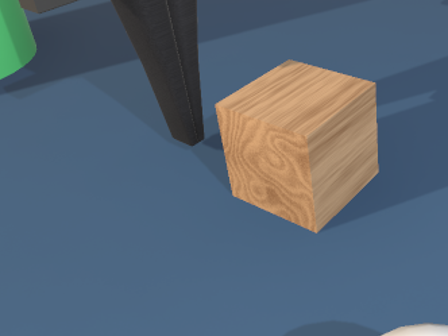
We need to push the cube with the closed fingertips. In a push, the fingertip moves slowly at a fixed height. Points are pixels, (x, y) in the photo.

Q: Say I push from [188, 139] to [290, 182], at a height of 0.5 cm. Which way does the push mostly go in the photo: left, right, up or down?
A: right

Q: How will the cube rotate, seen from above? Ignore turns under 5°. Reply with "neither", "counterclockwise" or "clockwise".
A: counterclockwise
